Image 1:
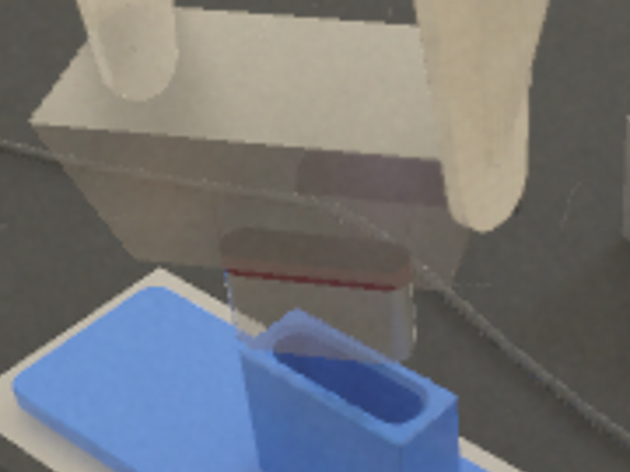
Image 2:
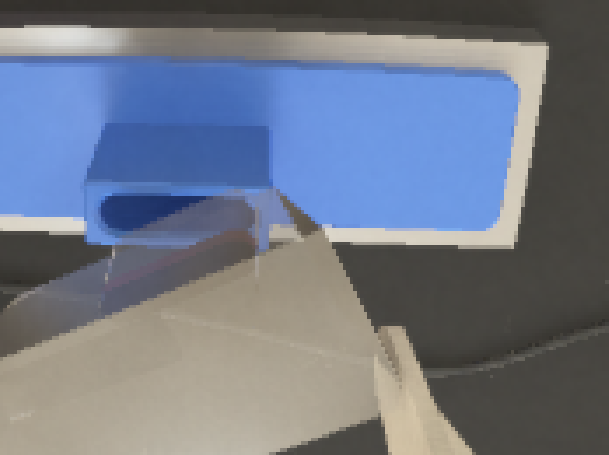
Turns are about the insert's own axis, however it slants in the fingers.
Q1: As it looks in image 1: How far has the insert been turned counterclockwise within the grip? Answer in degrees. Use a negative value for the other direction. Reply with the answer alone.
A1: 28
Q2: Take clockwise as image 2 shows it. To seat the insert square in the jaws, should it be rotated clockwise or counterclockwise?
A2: Clockwise
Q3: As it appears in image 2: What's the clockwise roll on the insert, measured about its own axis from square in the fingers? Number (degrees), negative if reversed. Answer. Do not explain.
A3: -28
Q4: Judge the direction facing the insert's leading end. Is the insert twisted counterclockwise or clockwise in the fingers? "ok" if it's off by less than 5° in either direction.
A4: Clockwise
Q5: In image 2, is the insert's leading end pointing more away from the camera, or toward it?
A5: Away
